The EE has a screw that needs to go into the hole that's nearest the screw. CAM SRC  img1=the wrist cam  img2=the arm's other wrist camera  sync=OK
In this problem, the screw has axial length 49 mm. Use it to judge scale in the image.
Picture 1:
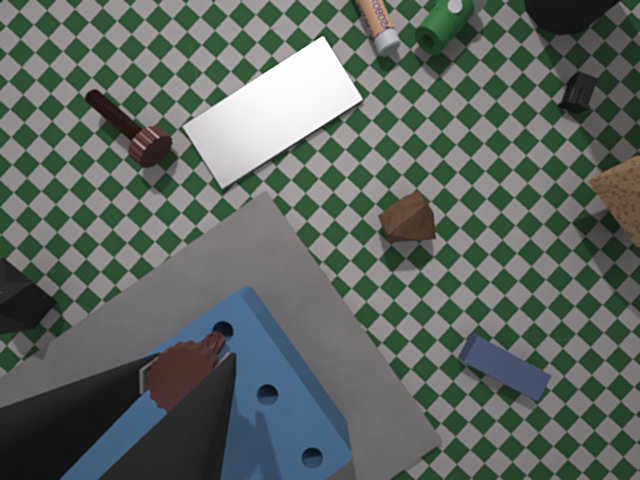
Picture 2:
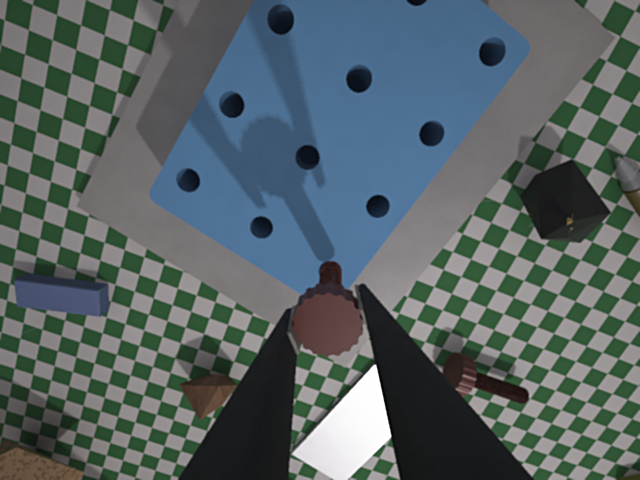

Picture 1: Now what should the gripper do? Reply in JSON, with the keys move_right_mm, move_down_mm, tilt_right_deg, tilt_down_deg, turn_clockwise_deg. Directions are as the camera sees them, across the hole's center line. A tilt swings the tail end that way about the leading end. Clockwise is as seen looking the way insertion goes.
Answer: {"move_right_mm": 1.7, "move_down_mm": -2.9, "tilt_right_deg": -3, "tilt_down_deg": 0, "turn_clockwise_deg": 0}
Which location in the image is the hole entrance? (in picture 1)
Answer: (222, 331)
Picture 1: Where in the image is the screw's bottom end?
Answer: (215, 341)
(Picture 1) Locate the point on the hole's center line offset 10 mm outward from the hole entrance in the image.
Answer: (217, 337)
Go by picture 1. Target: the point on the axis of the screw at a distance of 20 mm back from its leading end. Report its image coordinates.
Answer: (204, 354)
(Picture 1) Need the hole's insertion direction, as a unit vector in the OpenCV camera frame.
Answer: [0.00, 0.00, 1.00]
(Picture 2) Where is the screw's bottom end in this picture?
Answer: (331, 270)
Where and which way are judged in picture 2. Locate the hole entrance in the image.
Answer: (329, 271)
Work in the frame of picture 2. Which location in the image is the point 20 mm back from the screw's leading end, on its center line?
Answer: (330, 288)
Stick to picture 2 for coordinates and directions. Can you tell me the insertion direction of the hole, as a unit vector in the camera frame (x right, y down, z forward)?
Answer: [0.01, -0.28, 0.96]
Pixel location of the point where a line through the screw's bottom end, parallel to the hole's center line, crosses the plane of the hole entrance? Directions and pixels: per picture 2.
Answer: (330, 265)
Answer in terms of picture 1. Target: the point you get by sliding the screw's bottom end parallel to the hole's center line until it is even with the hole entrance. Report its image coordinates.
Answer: (219, 337)
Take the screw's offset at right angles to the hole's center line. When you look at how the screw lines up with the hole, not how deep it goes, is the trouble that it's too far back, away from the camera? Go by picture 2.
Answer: No
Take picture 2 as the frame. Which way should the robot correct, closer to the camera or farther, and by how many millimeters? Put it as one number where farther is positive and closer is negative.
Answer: +3.2 mm
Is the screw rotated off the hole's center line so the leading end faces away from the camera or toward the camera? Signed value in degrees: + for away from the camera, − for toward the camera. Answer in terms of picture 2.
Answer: -1
